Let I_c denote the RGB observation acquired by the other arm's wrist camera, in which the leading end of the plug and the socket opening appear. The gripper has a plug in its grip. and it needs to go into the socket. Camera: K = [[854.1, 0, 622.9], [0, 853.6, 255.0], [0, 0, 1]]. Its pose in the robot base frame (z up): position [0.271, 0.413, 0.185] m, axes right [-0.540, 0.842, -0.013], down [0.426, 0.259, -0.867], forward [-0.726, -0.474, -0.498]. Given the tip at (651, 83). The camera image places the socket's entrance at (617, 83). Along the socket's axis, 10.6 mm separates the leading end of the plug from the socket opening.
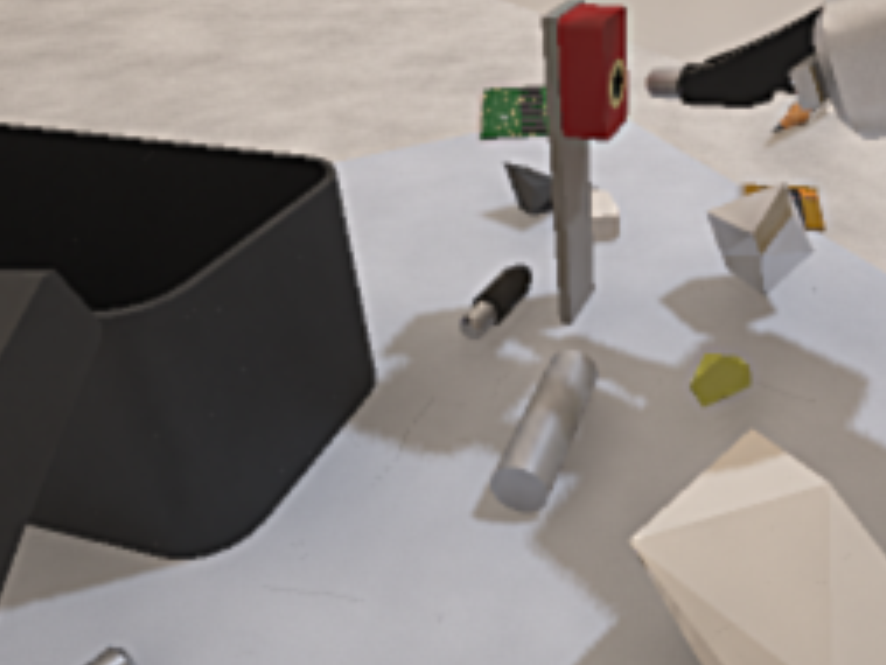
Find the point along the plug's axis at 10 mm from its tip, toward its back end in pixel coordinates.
(677, 84)
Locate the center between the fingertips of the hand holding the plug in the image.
(696, 80)
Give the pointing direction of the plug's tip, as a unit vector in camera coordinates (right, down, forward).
[-0.84, -0.14, 0.53]
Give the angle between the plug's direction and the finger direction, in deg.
16
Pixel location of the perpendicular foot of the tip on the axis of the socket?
(647, 86)
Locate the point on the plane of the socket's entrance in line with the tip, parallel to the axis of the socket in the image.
(621, 80)
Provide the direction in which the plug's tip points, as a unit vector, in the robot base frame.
[0.01, -0.99, -0.13]
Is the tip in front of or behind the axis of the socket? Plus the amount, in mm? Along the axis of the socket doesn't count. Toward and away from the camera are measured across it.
Hard to tell from this view: probably between 7.0 mm in front and 9.0 mm behind. I'd look again from closer, or from another side.
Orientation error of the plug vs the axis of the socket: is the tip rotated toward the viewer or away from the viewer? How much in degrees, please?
Can't tell exactly from this view: somewhere between 2° away and 31° away. A closer look or another angle would help.
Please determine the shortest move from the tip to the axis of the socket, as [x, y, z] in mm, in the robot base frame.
[3.7, 0.9, 0.1]
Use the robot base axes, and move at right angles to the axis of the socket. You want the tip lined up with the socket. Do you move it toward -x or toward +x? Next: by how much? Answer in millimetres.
Hard to tell from this view: probably between 1.0 mm -x and 11.0 mm +x. A closer look or another angle would help.
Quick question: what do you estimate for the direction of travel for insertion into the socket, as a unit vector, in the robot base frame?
[0.25, -0.97, 0.00]
